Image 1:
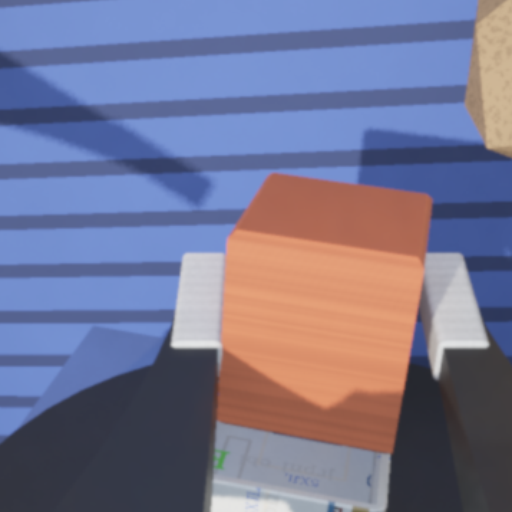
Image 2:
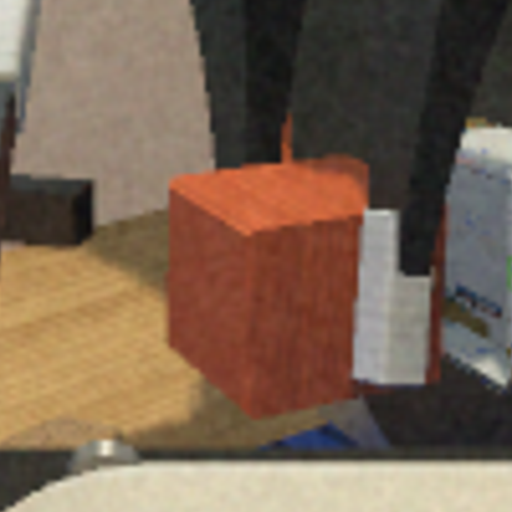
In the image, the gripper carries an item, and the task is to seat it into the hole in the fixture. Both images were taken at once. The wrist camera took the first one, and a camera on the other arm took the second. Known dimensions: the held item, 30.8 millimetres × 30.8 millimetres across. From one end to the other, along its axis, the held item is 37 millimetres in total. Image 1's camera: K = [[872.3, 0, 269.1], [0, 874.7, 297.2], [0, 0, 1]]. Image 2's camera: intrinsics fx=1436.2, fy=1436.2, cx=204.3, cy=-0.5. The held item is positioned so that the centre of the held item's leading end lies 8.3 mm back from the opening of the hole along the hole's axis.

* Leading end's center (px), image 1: [316, 394]
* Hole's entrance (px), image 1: [292, 429]
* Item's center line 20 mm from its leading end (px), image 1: [327, 300]
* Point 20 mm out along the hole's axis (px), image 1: [304, 339]
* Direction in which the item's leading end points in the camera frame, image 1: [-0.07, 0.88, 0.46]
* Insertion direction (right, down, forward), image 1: [-0.10, 0.88, 0.46]
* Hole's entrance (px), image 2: [448, 256]
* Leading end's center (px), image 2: [396, 261]
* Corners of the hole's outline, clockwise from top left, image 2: [397, 143], [507, 185], [504, 381], [396, 317]
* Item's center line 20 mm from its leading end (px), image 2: [296, 278]
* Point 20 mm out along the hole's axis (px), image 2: [348, 273]
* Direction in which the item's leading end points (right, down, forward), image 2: [0.90, -0.06, 0.44]
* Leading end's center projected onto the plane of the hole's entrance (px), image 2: [436, 255]
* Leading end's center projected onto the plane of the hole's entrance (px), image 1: [311, 430]

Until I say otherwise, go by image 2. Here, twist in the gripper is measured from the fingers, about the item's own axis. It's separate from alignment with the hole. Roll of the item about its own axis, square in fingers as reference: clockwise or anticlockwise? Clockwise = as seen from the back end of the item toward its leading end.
Clockwise

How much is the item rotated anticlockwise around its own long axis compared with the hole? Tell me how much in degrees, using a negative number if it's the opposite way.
-2

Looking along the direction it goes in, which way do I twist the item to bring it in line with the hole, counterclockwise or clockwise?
Twist it 2° counterclockwise.

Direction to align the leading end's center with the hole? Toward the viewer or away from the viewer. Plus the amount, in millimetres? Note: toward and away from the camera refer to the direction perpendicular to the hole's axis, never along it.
3.6 mm toward

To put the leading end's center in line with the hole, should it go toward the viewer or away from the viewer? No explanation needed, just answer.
Toward

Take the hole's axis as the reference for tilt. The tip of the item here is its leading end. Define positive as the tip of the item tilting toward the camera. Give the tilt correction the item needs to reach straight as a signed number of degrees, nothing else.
2
